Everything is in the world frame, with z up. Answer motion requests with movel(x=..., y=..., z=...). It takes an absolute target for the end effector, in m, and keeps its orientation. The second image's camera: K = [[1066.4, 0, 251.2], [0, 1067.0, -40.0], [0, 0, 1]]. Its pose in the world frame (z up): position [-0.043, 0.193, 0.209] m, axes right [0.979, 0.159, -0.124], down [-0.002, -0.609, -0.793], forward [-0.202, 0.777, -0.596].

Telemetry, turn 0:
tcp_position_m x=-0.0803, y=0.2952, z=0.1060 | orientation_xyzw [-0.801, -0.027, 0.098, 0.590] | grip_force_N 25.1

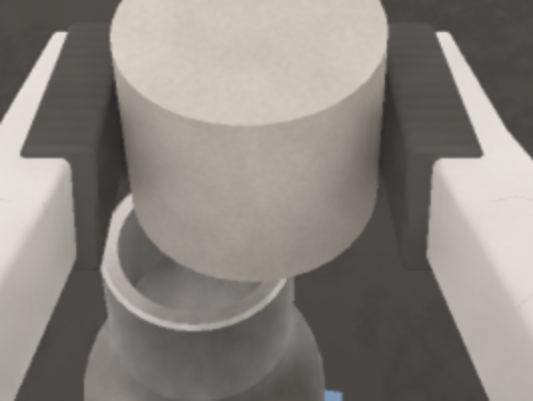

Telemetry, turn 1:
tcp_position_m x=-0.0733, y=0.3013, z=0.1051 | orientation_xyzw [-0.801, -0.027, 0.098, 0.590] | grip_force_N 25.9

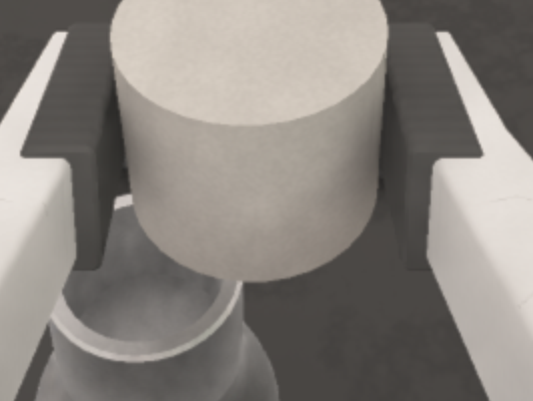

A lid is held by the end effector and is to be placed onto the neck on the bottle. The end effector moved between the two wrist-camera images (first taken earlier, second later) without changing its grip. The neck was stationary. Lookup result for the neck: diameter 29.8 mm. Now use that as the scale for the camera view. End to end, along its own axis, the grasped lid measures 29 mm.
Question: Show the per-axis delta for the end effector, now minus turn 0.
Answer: x=0.0070, y=0.0061, z=-0.0009
